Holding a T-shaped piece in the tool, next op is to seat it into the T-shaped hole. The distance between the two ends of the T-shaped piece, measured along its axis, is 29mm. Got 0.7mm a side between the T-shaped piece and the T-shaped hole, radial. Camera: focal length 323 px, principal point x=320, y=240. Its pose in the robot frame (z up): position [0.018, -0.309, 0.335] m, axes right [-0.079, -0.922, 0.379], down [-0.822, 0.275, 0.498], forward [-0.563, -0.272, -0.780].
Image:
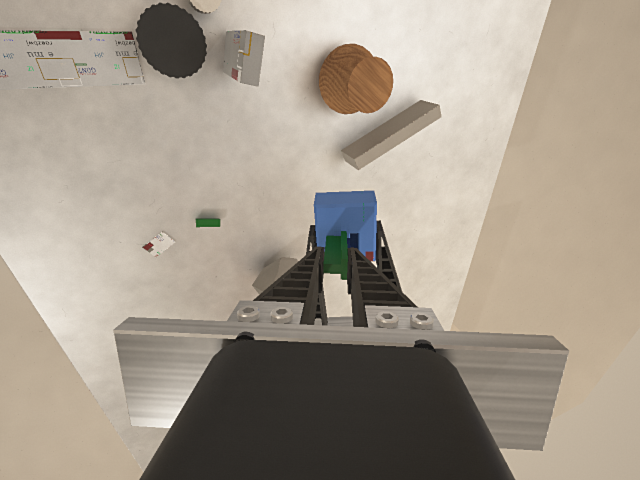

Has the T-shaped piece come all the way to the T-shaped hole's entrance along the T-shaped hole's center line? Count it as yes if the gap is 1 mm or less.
Yes

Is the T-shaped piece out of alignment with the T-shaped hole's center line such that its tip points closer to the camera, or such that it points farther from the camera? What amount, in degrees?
7 deg farther

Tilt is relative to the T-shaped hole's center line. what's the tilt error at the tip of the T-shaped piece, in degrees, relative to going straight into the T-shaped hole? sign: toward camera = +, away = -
-7°

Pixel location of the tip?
x=336, y=240

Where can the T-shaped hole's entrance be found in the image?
x=347, y=243

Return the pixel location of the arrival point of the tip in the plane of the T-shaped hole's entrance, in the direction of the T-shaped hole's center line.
x=336, y=239

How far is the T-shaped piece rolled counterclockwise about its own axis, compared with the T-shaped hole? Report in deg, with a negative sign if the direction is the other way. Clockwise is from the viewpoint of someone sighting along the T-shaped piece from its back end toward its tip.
-4

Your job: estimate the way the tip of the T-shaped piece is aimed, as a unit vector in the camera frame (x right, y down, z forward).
[0.06, -0.41, 0.91]

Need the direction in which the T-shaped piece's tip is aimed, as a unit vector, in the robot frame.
[-0.18, -0.41, -0.89]

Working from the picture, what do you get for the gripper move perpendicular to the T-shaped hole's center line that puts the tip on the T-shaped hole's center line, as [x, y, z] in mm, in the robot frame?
[-2.8, -4.7, 2.4]

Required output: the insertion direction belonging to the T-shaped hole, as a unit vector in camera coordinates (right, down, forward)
[0.05, -0.52, 0.85]

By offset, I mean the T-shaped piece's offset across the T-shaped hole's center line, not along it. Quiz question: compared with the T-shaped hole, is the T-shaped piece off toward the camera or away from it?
Toward it

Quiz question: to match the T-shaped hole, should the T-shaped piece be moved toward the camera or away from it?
Away from it

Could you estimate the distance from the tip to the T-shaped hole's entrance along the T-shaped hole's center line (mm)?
0.7

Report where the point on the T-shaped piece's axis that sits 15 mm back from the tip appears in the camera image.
x=335, y=253
